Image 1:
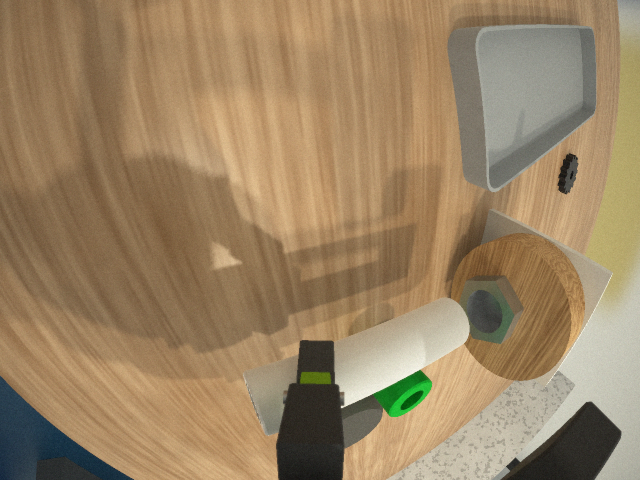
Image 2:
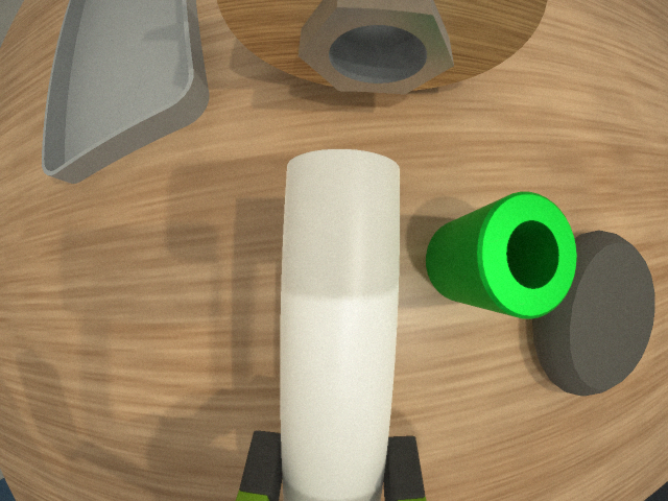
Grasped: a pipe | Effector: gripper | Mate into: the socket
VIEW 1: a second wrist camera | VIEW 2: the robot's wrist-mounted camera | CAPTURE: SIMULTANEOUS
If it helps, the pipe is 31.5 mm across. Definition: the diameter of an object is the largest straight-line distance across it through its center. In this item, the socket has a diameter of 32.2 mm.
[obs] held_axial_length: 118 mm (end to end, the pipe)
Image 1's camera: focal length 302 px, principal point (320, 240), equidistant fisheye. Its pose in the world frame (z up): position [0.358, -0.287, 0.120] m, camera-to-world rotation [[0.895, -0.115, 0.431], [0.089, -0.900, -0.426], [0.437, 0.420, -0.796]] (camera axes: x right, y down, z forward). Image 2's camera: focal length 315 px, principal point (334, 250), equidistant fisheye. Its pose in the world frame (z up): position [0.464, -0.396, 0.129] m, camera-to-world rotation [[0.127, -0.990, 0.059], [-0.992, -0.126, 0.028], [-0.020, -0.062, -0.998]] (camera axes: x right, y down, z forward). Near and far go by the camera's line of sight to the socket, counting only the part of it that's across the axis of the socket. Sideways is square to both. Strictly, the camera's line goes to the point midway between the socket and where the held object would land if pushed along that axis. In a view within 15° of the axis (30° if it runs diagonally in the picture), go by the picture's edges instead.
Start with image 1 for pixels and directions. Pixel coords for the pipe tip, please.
(449, 322)
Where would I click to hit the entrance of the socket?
(483, 312)
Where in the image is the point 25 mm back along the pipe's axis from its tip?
(418, 338)
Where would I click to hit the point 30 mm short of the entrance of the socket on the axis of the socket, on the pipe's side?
(456, 328)
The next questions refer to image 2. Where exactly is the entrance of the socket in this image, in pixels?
(378, 57)
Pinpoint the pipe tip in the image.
(343, 169)
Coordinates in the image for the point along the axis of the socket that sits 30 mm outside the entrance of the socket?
(380, 137)
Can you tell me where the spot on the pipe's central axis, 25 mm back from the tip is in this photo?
(340, 258)
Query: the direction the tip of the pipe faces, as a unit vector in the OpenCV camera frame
[0.03, -1.00, 0.06]
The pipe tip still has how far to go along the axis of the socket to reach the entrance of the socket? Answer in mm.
40.7 mm
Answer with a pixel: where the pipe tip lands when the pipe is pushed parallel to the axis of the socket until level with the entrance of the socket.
(345, 55)
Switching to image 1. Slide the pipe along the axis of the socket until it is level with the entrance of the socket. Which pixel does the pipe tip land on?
(488, 300)
